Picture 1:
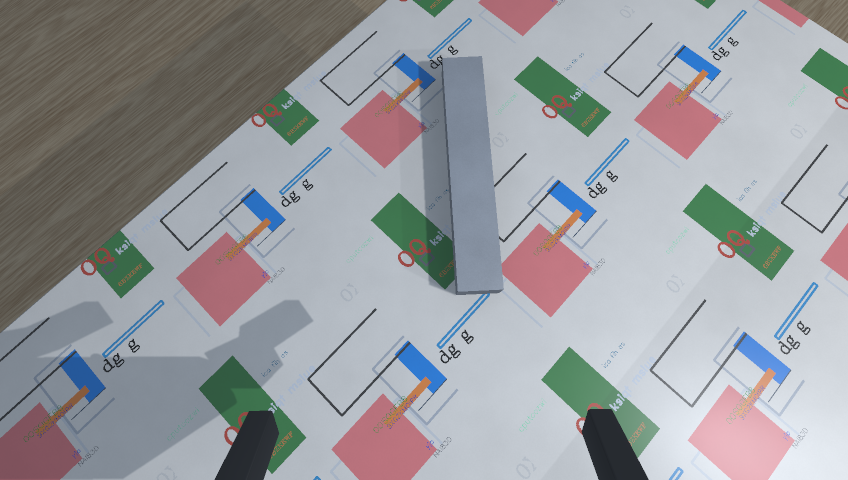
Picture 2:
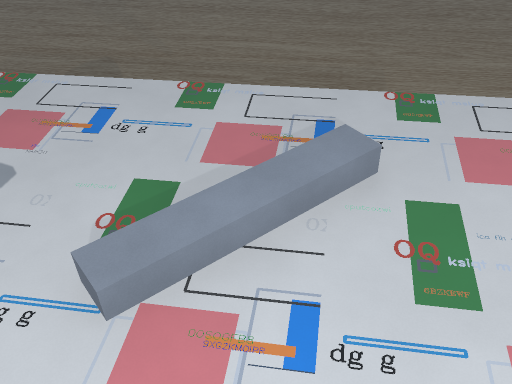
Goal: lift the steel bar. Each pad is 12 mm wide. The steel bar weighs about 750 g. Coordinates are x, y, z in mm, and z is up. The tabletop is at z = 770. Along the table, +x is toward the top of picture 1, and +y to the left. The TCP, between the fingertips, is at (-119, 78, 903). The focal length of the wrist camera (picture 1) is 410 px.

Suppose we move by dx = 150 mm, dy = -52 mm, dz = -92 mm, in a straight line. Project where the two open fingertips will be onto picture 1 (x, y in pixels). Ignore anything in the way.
(431, 140) and (591, 139)

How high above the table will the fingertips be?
41 mm

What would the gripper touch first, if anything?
Nothing
